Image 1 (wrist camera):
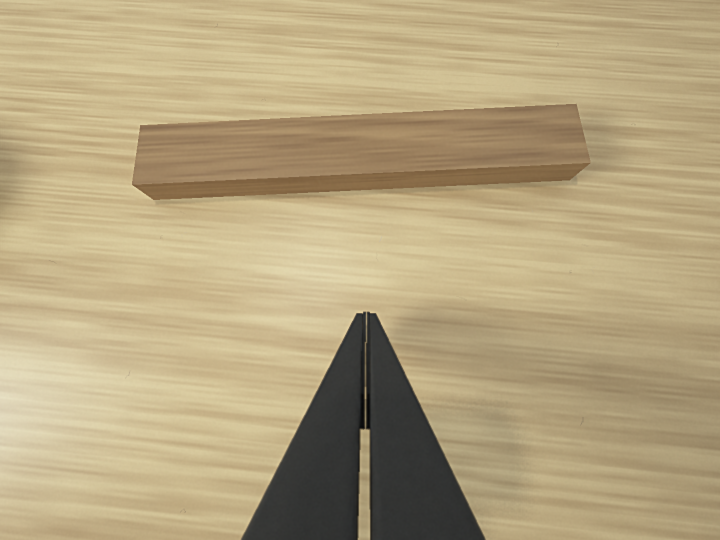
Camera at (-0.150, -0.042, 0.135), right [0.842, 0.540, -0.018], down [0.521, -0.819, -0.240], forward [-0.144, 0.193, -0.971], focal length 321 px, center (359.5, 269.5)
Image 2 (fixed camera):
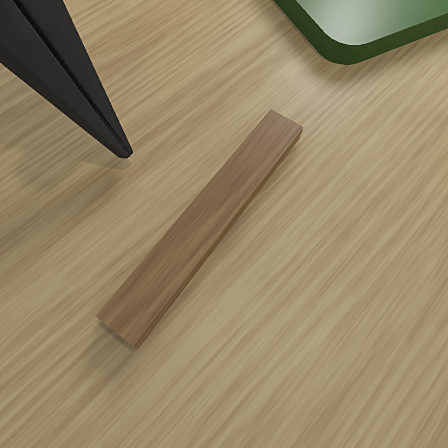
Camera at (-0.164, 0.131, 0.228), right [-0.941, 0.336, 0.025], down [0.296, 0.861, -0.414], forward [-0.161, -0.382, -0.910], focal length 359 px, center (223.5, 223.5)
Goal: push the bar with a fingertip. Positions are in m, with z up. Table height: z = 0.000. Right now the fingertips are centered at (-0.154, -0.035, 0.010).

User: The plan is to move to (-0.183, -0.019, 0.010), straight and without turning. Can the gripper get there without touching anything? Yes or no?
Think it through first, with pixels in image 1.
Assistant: Path of the gripper's tip: (366, 326) to (328, 254)
Height above the table: 0.010 m to 0.010 m
Nothing is in the way.
Answer: Yes
